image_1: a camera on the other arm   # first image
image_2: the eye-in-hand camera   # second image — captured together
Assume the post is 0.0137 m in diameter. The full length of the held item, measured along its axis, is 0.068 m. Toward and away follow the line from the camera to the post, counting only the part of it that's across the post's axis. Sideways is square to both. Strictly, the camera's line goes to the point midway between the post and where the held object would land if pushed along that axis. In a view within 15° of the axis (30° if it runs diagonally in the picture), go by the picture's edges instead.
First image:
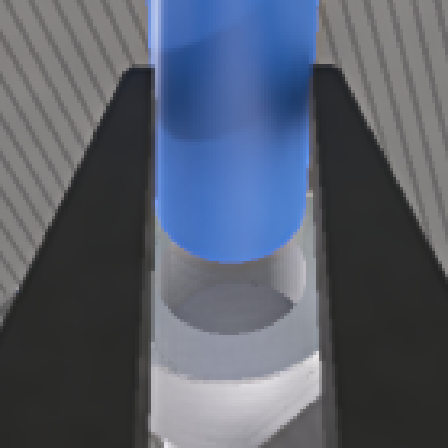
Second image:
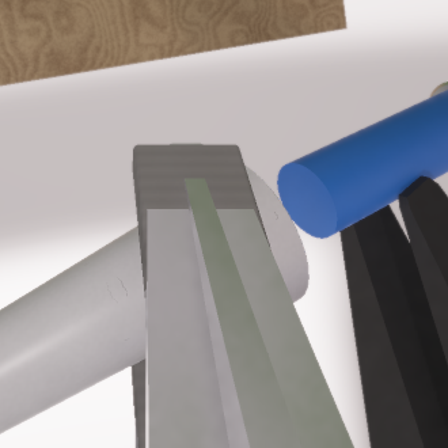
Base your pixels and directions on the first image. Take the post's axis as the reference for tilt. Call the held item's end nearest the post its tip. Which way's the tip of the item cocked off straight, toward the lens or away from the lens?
Away

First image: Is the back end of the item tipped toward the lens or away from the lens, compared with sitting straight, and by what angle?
Toward the lens, 4°

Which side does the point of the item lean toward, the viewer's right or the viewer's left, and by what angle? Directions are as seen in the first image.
The viewer's left, 3°

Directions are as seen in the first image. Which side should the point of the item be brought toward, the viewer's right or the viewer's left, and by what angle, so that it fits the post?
The viewer's right, 3°
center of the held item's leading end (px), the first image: (231, 274)
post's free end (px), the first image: (230, 200)
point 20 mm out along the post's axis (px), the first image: (229, 319)
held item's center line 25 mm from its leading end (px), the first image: (242, 422)
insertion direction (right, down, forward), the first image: [0.03, -0.61, -0.79]
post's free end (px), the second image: (305, 200)
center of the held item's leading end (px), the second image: (254, 226)
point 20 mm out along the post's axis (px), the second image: (216, 245)
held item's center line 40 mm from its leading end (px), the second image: (41, 347)
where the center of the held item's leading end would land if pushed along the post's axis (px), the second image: (305, 201)
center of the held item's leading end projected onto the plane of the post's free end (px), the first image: (232, 201)

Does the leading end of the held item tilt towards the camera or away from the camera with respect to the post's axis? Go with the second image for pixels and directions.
towards

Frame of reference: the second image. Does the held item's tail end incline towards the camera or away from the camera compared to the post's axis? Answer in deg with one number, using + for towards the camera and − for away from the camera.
-5
